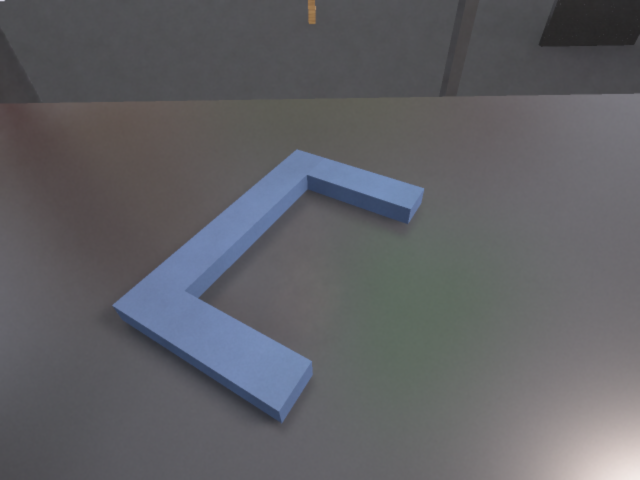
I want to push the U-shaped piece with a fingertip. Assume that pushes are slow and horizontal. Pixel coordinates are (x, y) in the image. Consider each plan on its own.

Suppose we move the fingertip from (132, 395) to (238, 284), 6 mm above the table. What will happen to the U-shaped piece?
It slides along with almost no turn.

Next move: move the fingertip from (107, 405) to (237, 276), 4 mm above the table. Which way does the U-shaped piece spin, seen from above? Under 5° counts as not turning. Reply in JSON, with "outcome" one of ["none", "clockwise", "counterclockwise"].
{"outcome": "none"}

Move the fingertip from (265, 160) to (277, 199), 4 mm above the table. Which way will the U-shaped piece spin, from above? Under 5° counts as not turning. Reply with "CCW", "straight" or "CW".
CW

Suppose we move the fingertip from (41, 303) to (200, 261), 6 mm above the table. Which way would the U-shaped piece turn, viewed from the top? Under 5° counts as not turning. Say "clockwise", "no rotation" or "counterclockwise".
counterclockwise

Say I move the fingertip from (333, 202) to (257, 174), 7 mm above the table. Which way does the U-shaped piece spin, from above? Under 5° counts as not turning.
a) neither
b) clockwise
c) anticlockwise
c

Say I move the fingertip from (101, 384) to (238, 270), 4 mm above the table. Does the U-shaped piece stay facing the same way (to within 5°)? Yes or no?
Yes

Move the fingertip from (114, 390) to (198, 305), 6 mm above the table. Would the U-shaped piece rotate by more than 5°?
No
